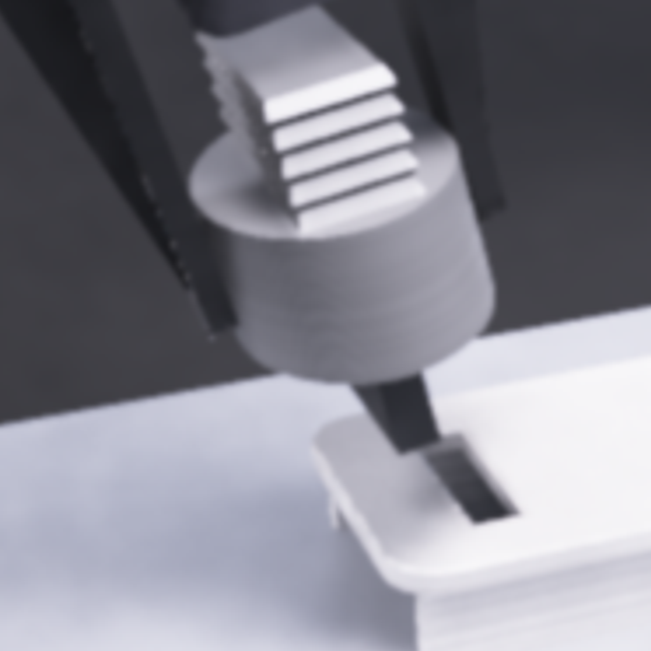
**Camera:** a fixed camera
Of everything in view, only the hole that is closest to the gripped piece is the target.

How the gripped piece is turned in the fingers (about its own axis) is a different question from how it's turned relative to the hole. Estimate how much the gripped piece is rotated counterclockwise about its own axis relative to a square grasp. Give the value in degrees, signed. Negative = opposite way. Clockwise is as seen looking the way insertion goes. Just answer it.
0

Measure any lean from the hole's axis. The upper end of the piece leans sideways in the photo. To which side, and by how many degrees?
Left, 11°

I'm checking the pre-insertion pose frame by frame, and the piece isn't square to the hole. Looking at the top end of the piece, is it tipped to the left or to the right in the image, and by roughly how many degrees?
To the left, about 11°
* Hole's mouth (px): (467, 472)
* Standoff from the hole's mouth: 15 mm

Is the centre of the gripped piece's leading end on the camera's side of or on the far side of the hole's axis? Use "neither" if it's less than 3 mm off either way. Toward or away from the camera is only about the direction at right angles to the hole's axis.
Camera's side

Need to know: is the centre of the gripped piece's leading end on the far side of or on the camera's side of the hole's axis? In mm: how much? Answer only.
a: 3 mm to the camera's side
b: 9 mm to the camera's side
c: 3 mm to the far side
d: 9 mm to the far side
b
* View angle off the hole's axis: 62°
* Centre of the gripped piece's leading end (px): (394, 414)
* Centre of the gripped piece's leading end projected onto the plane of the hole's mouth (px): (401, 507)
